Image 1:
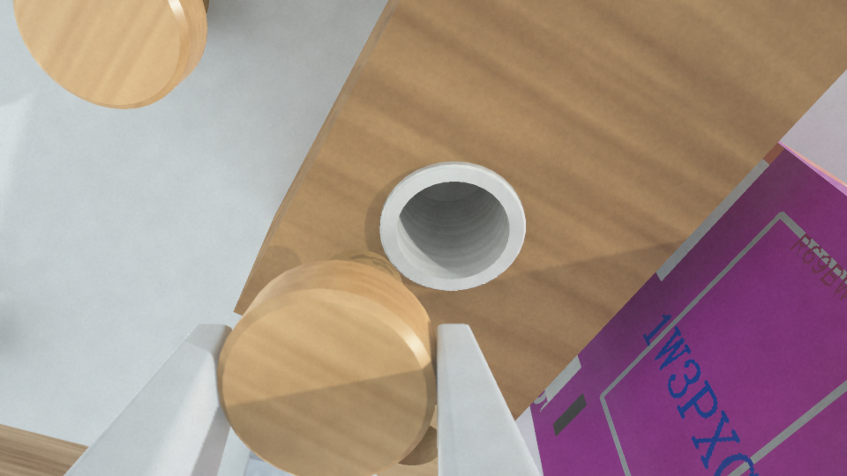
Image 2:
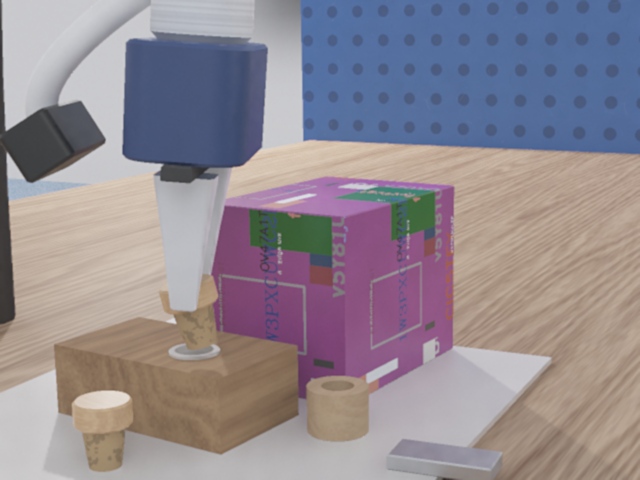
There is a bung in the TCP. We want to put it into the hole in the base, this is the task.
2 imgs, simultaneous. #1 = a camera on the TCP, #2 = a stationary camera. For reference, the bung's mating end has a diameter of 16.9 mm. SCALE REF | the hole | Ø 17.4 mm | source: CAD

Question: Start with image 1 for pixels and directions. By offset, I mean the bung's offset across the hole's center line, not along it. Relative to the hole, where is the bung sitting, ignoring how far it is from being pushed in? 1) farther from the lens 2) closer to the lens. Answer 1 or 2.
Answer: 1
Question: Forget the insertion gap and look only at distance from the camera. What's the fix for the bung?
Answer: Move it toward the camera.
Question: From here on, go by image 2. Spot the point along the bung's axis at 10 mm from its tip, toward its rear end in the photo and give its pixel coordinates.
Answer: (196, 322)
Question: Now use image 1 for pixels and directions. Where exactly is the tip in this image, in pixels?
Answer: (359, 291)
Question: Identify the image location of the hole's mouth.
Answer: (452, 232)
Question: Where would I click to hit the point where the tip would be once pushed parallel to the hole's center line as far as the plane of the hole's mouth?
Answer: (363, 266)
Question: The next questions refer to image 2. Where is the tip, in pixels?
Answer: (202, 343)
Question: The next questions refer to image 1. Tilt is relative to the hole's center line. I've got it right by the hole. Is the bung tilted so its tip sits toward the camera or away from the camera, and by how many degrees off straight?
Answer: Tip away from the camera, 13°
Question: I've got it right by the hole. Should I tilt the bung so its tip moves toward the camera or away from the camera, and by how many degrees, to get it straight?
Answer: Tip toward the camera, 13°
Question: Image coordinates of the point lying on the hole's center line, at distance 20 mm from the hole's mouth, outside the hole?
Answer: (459, 313)
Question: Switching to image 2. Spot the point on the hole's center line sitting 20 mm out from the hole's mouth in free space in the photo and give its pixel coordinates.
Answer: (192, 305)
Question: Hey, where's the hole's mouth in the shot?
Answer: (194, 349)
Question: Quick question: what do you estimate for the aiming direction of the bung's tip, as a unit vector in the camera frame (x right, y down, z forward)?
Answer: [0.24, 0.95, 0.20]
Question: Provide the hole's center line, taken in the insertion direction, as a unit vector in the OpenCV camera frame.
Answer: [0.01, 0.98, 0.19]
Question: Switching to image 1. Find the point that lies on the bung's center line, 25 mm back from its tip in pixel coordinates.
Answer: (329, 380)
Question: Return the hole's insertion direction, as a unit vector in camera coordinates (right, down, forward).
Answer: [0.00, -0.51, 0.86]
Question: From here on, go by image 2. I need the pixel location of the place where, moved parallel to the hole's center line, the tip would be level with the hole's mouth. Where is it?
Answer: (203, 358)
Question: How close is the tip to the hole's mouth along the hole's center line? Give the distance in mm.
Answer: 6.7 mm
